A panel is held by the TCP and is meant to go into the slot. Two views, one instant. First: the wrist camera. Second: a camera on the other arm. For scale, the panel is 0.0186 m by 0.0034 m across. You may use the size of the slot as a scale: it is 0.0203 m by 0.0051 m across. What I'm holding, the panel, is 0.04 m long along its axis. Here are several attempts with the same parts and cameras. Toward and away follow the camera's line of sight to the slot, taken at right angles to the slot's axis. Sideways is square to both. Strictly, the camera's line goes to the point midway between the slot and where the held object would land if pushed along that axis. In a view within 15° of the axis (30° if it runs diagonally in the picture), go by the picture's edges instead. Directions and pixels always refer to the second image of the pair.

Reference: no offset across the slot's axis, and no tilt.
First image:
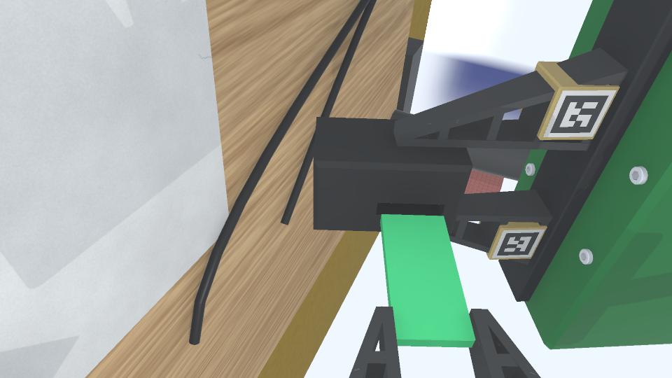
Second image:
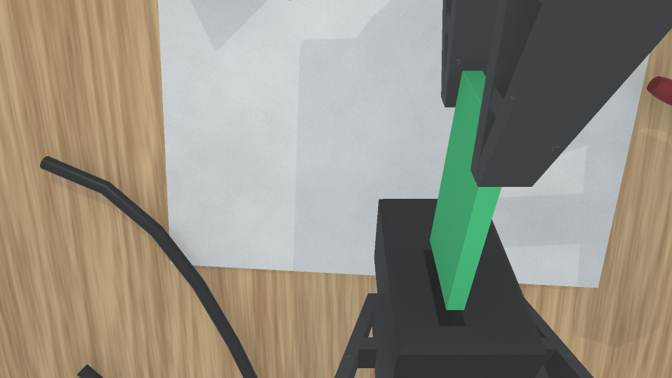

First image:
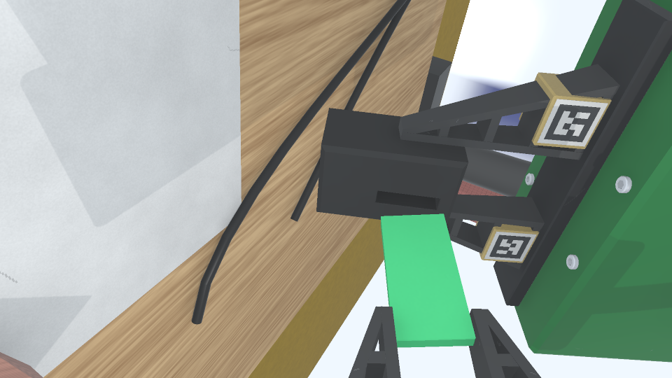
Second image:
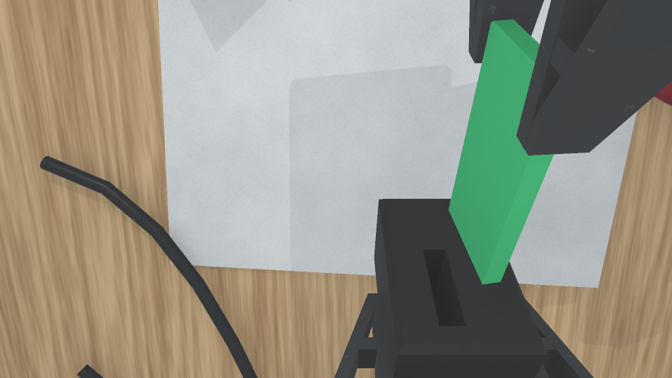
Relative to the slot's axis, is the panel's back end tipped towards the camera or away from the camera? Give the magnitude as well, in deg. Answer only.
Towards, 5.3 degrees

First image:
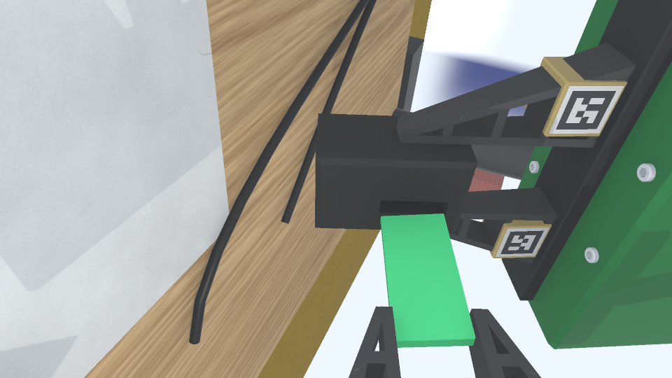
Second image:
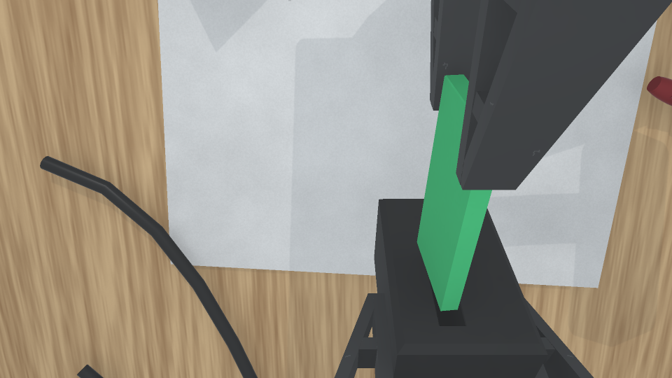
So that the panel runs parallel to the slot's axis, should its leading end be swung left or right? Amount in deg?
0.0 degrees
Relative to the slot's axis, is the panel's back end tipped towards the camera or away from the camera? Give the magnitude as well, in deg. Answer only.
0.0 degrees

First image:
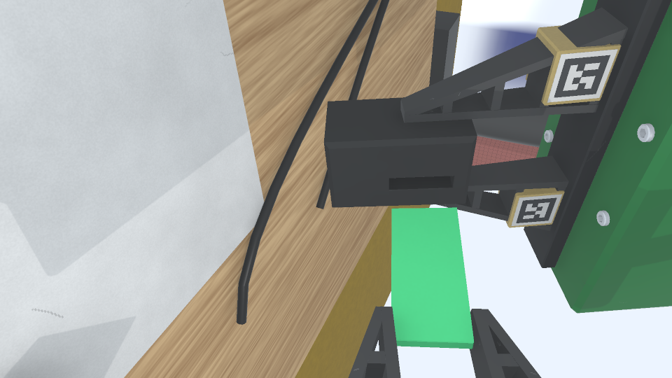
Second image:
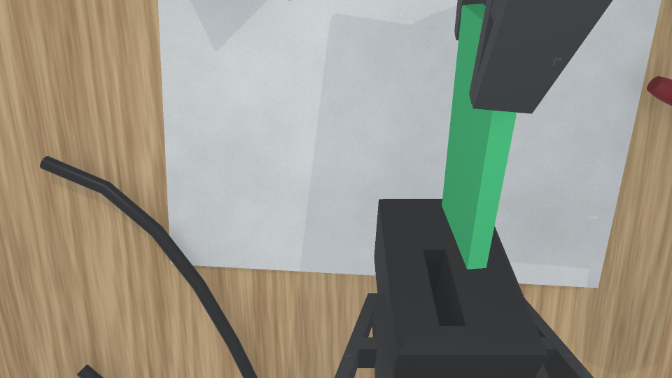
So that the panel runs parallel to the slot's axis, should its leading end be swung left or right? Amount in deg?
Left, 4.5 degrees
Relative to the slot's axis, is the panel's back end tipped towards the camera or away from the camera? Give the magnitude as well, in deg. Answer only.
Away, 2.0 degrees
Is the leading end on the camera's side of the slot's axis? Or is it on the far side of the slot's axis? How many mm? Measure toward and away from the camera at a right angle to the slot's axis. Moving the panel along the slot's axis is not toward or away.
Far side, 1.3 mm

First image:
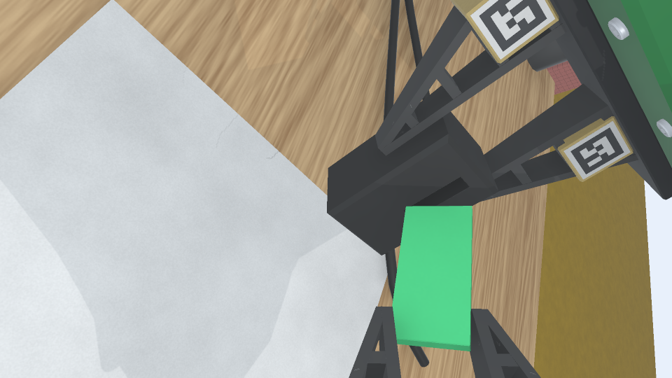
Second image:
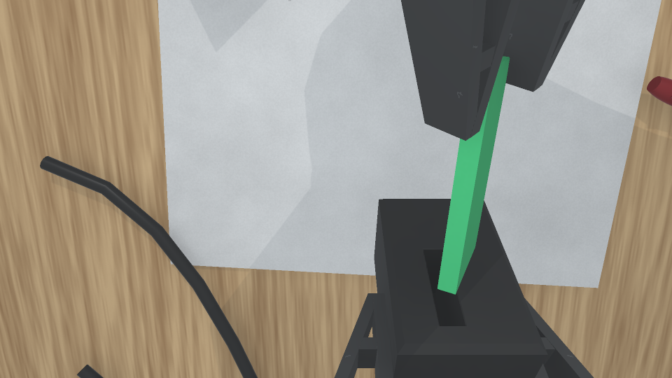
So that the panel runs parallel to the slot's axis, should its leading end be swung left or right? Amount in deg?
Left, 3.9 degrees
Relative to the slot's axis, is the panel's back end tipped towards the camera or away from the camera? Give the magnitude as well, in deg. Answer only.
Away, 14.1 degrees
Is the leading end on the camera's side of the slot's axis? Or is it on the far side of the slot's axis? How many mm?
Camera's side, 0.2 mm

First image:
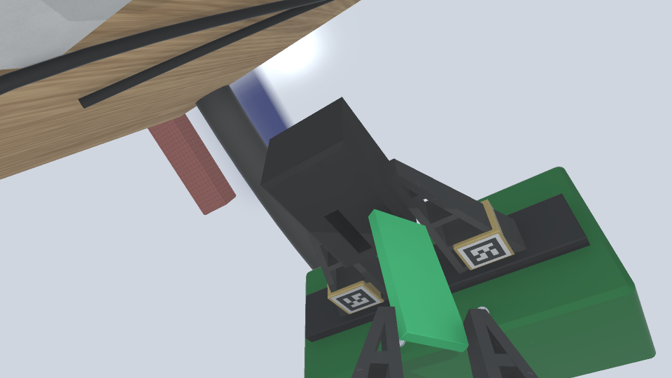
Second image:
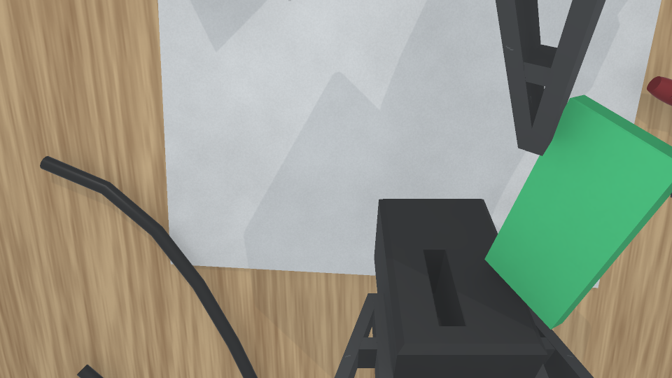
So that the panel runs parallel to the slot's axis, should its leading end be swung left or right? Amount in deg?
Right, 7.0 degrees
